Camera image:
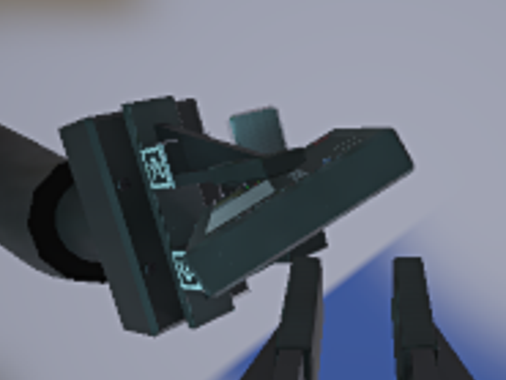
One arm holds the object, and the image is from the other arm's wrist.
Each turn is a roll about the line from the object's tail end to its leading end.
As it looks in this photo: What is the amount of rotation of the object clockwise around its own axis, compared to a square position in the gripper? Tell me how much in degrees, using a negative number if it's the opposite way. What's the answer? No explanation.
-18
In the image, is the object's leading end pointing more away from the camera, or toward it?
Toward
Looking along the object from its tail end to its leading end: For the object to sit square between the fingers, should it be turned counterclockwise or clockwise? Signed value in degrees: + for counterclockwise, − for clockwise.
18
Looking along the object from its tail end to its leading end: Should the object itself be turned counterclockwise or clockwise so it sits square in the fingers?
Counterclockwise
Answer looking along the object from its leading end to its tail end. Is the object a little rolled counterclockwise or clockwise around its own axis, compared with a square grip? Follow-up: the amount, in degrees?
Counterclockwise, 18 degrees
